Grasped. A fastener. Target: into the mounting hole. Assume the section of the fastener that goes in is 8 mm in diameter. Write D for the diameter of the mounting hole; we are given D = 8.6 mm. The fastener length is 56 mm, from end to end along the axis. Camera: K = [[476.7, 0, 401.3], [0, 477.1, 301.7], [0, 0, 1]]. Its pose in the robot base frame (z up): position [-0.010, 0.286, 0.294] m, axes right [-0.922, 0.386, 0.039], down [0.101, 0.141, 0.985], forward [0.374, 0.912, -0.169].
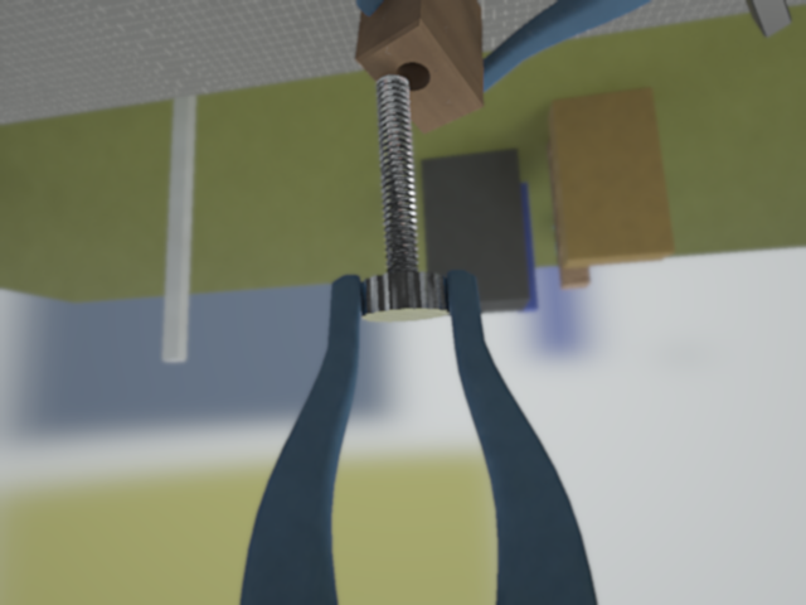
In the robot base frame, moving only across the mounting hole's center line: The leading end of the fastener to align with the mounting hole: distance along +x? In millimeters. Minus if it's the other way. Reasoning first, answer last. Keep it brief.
Move right ≈ 4.8 mm, along [-0.90, 0.42, 0.10]
Move farther from the camera ≈ -0.3 mm, along [0.43, 0.88, 0.21]
x: 4.8 × -0.9 + -0.3 × 0.43 = -4.4 mm
Answer: -4.4
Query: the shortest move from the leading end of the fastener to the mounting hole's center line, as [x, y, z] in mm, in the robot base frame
[-4.4, 1.8, 0.4]
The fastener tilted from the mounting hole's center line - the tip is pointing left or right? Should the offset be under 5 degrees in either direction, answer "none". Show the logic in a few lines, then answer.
Tip at (392, 84)
50 mm back along its center line: (403, 289)
If it were straight, that would be at (377, 273)
The difference has a component of 28.2 px right
At about 4.78 px/mm, that's 28.2 / 4.78 = 5.9 mm
Its back end leans asin(5.9 / 50) = 7° that way, so its tip points left
Answer: left
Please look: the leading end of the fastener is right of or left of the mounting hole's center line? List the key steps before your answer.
Tip at (392, 84), mounting hole at (412, 77)
Gap along the axis ≈ 2.5 mm
Pushed straight in, it lands at (392, 76)
Its miss has a component of 19.9 px left
Scale that way ≈ 4.17 px/mm
Offset = 19.9 / 4.17 = 4.8 mm
Answer: left
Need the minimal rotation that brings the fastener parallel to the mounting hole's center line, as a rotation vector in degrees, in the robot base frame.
[14, 1, 0]
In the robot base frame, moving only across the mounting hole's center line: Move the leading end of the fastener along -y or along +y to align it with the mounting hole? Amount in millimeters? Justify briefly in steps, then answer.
Move right ≈ 4.8 mm, along [-0.90, 0.42, 0.10]
Move farther from the camera ≈ -0.3 mm, along [0.43, 0.88, 0.21]
y: 4.8 × 0.42 + -0.3 × 0.88 = 1.8 mm
Answer: +y, 1.8 mm
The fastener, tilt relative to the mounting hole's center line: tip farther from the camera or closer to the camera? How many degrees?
closer, 12 degrees
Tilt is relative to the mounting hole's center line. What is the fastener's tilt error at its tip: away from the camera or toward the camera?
The tip is off by 12° toward the camera.
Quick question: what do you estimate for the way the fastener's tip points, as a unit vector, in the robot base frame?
[0.02, 0.00, -1.00]
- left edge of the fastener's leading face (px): (376, 84)
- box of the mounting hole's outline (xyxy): [394, 61, 430, 91]
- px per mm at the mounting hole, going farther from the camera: 3.4
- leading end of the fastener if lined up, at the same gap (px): (412, 84)
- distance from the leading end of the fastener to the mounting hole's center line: 4.8 mm
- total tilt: 14 degrees
